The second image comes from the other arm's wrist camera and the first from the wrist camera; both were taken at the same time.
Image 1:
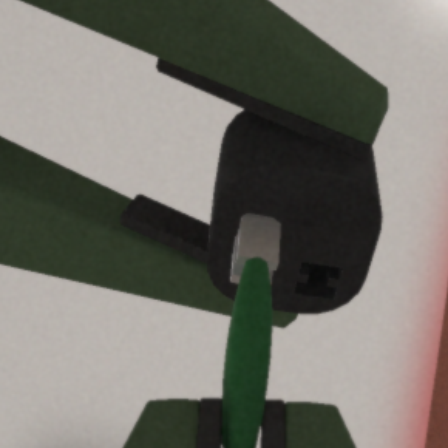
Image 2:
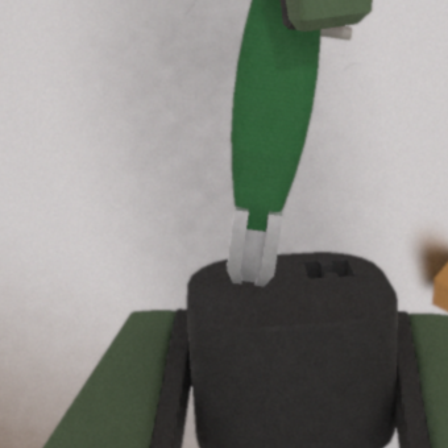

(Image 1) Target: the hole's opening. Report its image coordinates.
(317, 281)

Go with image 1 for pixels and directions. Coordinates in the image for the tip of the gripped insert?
(257, 224)

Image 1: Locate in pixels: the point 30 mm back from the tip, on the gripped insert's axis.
(241, 431)

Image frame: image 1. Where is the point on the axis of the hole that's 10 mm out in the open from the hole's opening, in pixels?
(320, 331)

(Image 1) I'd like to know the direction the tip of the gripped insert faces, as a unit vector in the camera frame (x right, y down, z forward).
[0.05, -0.75, 0.66]

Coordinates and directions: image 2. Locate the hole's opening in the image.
(328, 268)

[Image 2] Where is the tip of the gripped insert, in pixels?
(248, 278)

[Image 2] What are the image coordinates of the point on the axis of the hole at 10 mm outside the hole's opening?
(327, 187)

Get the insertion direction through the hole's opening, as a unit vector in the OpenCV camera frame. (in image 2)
[0.02, 0.95, 0.31]

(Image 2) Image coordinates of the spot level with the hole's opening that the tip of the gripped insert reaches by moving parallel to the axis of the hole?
(249, 307)

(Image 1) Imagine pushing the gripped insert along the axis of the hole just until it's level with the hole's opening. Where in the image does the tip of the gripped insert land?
(258, 209)

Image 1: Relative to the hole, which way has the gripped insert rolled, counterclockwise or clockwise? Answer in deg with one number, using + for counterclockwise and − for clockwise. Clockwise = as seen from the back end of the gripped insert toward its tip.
-3

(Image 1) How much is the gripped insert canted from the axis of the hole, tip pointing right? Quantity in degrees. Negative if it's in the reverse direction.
2

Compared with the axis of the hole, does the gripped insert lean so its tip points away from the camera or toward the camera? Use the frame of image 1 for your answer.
Toward

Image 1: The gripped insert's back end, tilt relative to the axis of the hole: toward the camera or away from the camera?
Away

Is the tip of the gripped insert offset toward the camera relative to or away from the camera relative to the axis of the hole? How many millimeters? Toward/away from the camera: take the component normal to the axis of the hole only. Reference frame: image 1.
Toward, 11.7 mm

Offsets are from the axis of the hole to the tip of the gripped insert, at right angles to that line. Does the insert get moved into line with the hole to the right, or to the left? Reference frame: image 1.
right

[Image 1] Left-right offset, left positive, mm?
7.7 mm

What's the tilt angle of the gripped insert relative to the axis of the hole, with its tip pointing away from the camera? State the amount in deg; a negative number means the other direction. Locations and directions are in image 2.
-1
